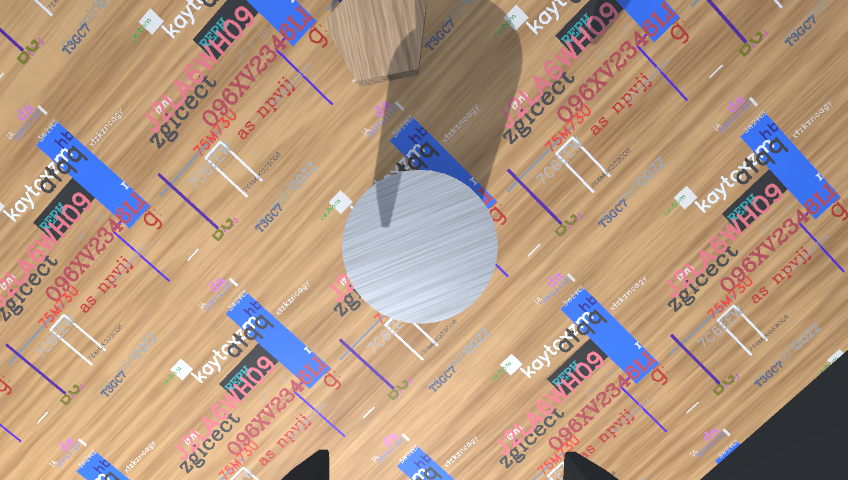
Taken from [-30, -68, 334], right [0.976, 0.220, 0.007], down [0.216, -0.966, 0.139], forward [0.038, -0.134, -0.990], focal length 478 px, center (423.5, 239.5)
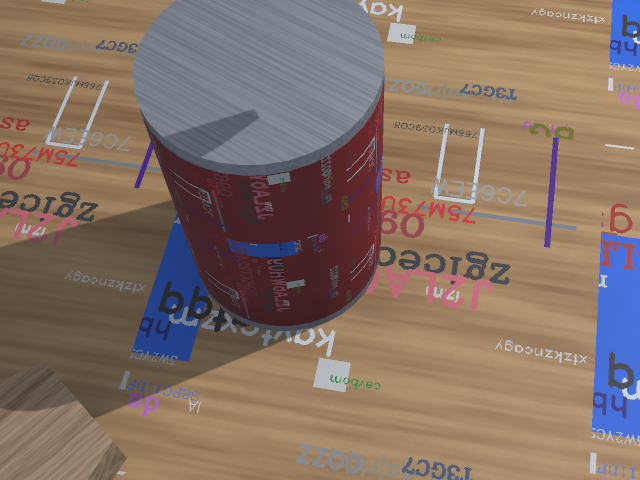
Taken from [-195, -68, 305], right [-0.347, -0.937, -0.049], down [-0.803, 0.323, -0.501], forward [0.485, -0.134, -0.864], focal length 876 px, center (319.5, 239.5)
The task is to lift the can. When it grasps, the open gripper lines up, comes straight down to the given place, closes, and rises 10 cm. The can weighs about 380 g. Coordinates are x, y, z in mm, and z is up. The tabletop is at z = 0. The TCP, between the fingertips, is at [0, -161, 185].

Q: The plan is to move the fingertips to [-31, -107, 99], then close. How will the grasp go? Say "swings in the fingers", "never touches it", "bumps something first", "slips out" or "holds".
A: bumps something first

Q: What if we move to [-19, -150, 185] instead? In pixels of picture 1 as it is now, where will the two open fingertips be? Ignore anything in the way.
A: [277, 422] and [515, 424]
